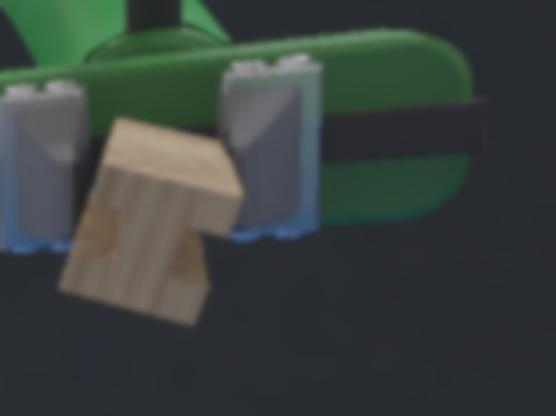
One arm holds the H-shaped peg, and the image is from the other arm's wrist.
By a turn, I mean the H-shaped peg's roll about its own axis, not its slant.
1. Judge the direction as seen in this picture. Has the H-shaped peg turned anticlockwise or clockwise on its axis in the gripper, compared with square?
clockwise
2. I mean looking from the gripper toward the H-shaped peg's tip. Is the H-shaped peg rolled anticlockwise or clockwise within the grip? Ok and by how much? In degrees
anticlockwise, 19.3 degrees
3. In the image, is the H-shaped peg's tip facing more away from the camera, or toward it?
toward
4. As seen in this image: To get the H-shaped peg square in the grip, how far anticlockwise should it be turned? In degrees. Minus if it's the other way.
19.3
